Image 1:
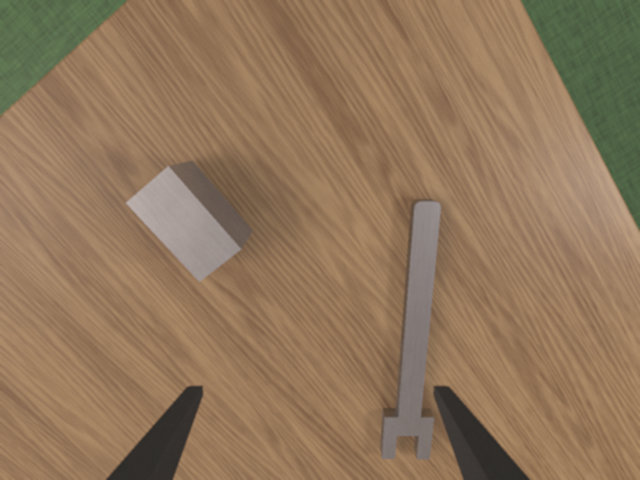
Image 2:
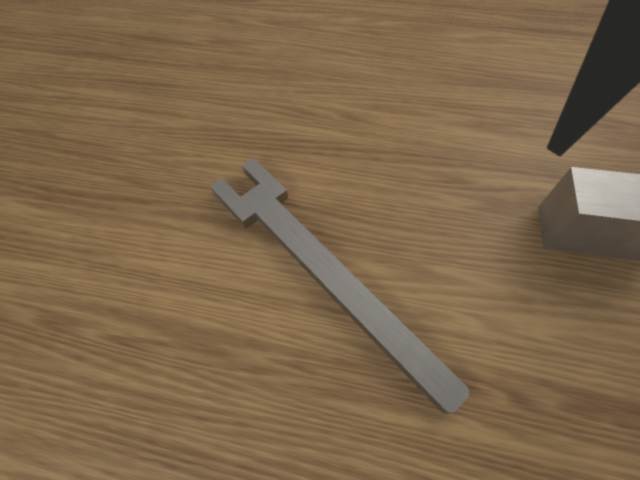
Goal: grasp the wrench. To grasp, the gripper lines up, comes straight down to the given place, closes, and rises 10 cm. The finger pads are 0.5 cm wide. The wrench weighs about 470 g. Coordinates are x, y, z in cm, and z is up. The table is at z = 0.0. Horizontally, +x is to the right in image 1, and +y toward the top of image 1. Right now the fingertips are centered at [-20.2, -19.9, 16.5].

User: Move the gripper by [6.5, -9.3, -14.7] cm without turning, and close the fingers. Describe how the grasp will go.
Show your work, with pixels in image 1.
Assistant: Open fingertips: [343, 370] and [452, 370]
Their height above the table: 1.8 cm
Way in: clear.
Between the pads: nothing. They close 0.6 cm short of it.
Answer: The fingers miss it, and close on air.

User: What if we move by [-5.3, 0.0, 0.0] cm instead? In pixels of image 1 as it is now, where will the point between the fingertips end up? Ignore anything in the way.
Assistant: [182, 389]

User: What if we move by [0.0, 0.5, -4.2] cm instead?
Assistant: [318, 324]
